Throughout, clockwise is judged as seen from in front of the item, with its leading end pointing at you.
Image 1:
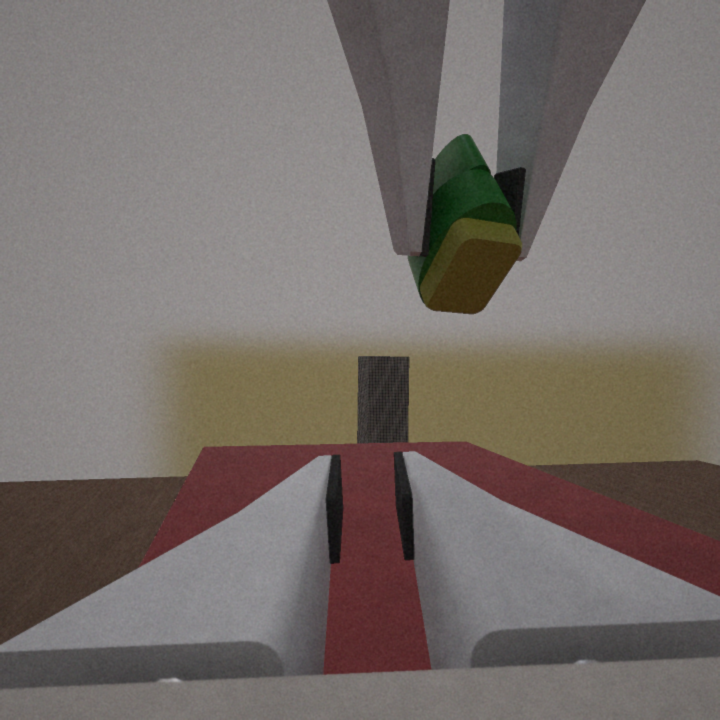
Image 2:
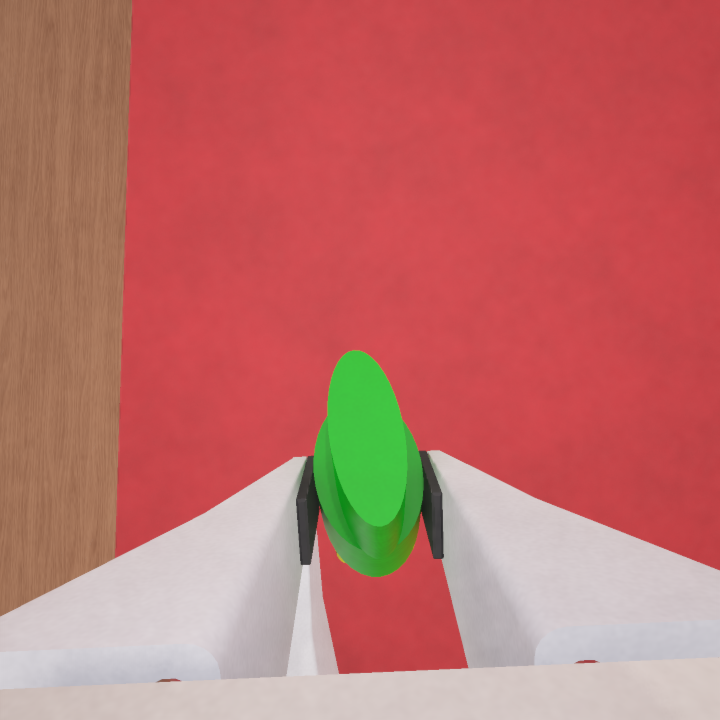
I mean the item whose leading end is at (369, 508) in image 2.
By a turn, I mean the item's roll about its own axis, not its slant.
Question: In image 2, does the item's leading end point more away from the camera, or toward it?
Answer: Away

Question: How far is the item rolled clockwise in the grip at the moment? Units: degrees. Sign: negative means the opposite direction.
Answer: 5

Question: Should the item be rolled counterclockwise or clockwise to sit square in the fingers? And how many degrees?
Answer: Counterclockwise, 5°
